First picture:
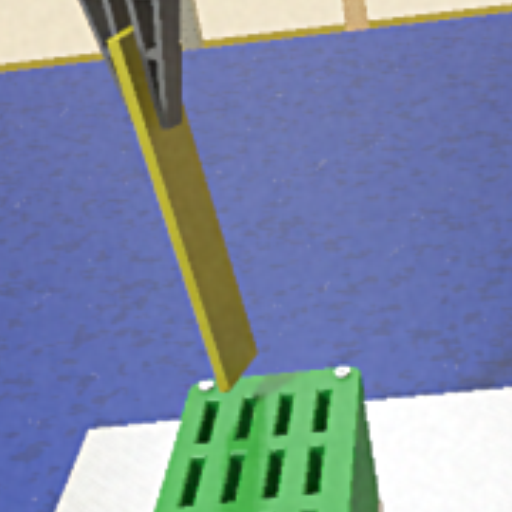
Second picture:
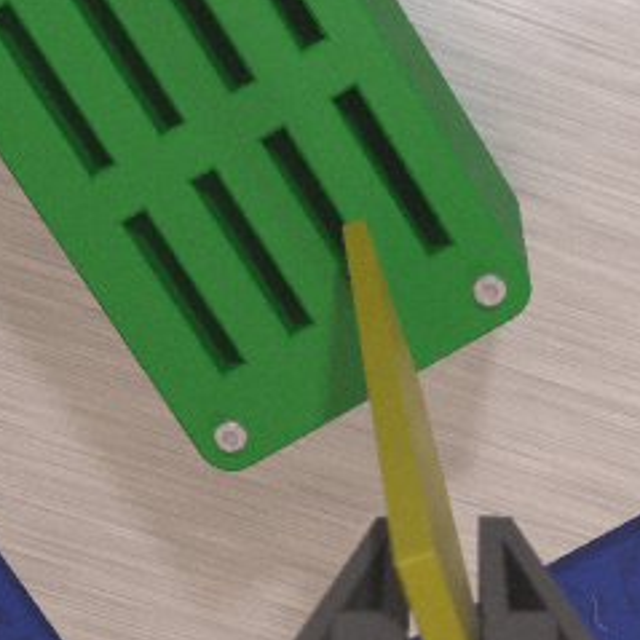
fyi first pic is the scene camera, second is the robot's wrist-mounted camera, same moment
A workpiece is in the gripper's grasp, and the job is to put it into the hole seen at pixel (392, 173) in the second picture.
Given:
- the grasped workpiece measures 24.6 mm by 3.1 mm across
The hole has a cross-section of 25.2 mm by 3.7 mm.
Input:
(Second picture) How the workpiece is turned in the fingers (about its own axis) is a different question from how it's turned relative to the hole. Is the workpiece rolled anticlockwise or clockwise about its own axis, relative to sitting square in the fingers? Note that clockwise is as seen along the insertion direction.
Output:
anticlockwise

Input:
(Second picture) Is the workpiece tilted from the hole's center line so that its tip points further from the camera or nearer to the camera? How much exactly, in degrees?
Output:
1.4° further

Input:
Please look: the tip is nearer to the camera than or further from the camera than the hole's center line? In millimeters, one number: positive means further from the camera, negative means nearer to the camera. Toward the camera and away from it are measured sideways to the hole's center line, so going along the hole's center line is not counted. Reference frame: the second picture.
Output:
16.2

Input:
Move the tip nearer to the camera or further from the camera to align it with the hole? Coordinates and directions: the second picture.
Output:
nearer

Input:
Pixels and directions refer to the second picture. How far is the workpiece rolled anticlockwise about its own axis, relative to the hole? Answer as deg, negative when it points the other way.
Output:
-13.6

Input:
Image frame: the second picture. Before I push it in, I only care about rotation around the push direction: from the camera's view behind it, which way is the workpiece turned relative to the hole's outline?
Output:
Clockwise
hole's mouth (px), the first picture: [208, 420]
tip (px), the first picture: [240, 372]
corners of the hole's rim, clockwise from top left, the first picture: [207, 400], [219, 398], [208, 441], [195, 443]
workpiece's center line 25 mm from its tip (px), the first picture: [215, 294]
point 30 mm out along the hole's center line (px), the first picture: [185, 326]
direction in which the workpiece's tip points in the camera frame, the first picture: [0.17, 0.84, 0.52]
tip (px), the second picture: [382, 307]
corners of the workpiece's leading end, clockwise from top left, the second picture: [342, 225], [364, 217], [421, 388], [399, 395]
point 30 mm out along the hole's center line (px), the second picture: [383, 234]
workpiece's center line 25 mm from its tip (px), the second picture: [395, 371]
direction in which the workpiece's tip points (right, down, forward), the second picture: [-0.10, -0.23, 0.97]
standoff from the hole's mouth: 7.5 mm
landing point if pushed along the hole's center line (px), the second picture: [384, 290]
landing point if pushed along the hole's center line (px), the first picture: [244, 395]

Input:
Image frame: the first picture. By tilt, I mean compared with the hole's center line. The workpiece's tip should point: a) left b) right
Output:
a

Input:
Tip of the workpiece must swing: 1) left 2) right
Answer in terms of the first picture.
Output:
1
